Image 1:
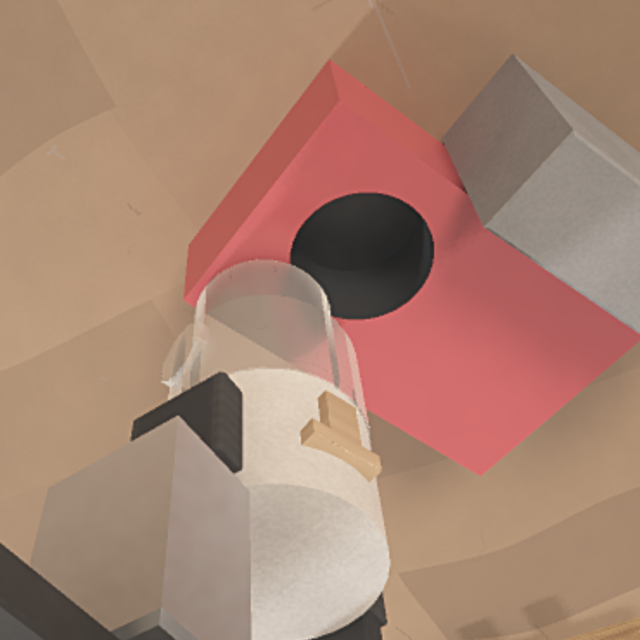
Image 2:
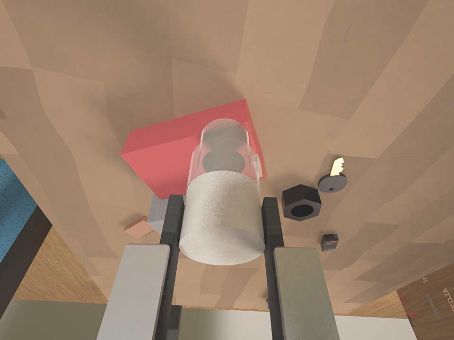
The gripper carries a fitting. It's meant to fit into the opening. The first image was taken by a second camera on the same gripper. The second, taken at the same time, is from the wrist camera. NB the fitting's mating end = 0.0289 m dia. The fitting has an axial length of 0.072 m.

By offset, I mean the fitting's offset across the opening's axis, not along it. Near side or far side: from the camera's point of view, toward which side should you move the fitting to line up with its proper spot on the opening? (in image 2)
Far side
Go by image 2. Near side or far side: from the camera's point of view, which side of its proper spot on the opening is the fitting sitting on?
Near side
